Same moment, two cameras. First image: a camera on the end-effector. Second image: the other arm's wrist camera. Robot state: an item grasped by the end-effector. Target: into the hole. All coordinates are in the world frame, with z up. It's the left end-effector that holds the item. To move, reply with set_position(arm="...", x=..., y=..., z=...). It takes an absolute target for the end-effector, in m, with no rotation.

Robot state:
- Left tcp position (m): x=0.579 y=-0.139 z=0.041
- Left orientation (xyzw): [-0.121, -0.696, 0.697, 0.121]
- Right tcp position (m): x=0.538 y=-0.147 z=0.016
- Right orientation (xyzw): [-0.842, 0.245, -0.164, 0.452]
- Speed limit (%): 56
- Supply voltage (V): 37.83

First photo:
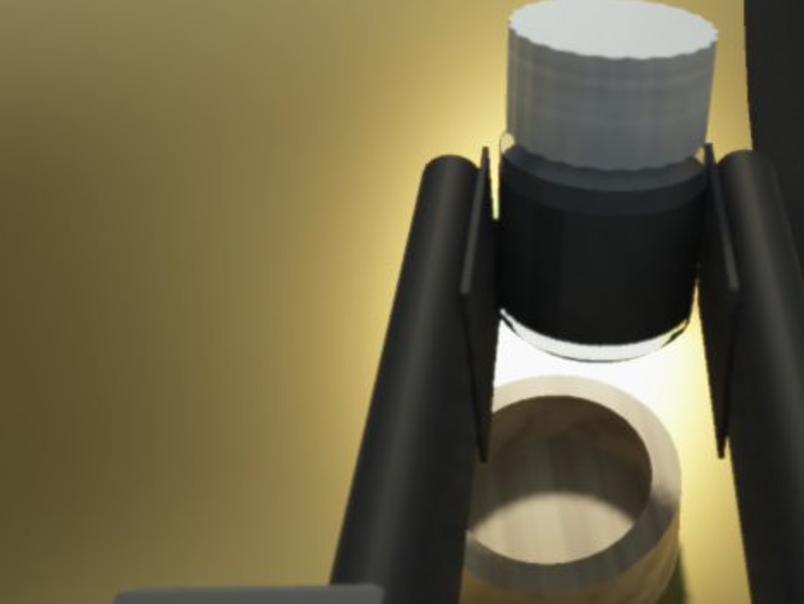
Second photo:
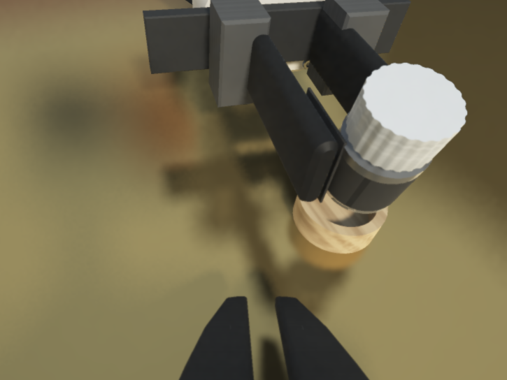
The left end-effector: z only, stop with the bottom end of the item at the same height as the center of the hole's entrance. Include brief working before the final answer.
Now at x=0.579 y=-0.139 z=0.041
Move by x=0.000 y=0.000 z=-0.019
x: 0.579 + 0.000 = 0.579
y: -0.139 + 0.000 = -0.139
z: 0.041 - 0.019 = 0.022
Answer: set_position(arm="left", x=0.579, y=-0.139, z=0.022)
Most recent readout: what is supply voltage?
37.83 V
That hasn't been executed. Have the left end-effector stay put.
set_position(arm="left", x=0.579, y=-0.139, z=0.041)
